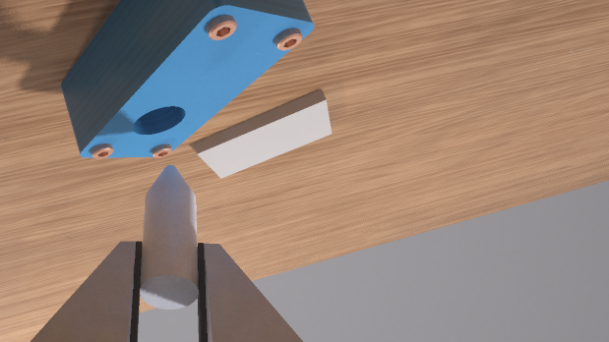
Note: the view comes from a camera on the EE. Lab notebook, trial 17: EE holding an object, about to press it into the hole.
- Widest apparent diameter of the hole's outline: 55 px
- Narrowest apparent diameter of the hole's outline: 23 px
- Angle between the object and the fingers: 0°
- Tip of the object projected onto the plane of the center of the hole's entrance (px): [157, 128]
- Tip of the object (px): [170, 169]
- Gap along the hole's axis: 12.7 mm
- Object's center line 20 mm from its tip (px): [169, 223]
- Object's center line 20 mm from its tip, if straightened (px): [192, 238]
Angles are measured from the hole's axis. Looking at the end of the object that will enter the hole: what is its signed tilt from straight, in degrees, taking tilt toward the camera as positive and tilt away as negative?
-30°
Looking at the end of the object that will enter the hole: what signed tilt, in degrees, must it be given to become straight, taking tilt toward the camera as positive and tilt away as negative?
30°
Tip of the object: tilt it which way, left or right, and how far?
12° to the left
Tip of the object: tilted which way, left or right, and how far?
12° to the right
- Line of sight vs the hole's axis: 65°
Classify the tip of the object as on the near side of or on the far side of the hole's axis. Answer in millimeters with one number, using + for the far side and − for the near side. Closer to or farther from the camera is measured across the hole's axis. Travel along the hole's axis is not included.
4.0
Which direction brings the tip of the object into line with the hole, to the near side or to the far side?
Near side
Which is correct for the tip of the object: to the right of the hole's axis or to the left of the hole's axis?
Left
